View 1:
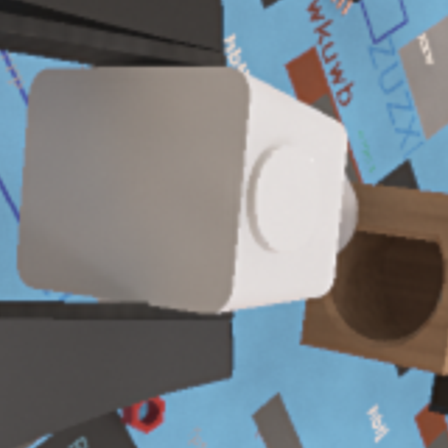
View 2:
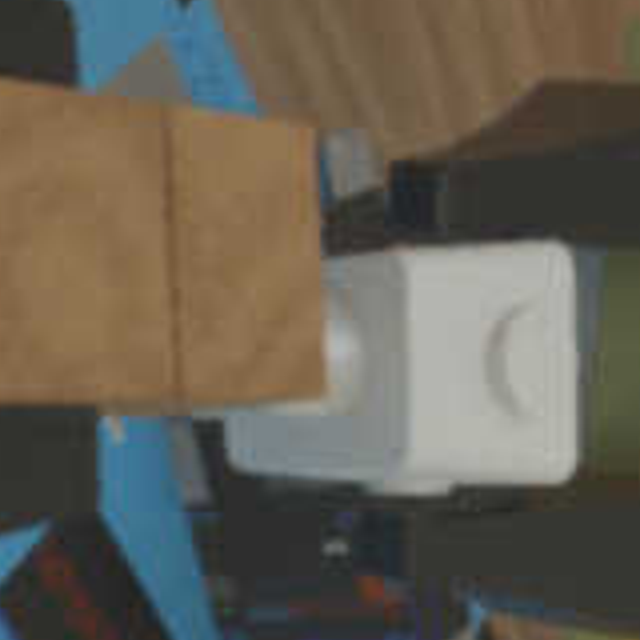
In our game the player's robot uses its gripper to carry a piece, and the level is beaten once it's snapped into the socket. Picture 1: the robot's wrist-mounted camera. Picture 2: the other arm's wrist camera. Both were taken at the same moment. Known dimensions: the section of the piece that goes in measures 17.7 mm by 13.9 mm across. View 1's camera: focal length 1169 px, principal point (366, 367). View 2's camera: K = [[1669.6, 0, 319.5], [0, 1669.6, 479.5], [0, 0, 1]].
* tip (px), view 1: (318, 213)
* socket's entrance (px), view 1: (380, 273)
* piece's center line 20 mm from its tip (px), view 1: (221, 199)
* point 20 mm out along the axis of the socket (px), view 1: (289, 266)
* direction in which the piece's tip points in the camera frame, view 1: [0.55, -0.02, 0.84]
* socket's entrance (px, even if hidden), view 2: (234, 279)
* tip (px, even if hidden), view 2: (197, 364)
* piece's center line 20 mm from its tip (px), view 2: (349, 366)
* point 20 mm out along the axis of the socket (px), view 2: (391, 289)
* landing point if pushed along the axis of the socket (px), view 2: (174, 364)
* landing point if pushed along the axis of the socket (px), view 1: (330, 215)
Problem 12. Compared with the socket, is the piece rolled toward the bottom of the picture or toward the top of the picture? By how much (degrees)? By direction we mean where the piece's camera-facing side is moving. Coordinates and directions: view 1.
3° up
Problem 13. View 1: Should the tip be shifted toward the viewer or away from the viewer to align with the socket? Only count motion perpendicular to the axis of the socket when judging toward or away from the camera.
toward
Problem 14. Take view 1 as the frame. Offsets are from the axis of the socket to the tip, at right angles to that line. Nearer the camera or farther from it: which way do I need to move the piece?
Nearer the camera.
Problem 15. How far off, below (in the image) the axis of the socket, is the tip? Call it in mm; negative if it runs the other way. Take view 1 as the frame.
-7.0
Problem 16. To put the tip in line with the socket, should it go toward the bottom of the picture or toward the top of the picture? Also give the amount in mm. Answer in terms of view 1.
7.0 mm down
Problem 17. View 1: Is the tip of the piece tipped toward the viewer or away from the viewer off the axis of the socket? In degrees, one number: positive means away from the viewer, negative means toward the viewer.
0
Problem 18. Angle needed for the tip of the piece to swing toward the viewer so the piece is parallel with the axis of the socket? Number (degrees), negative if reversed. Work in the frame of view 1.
0
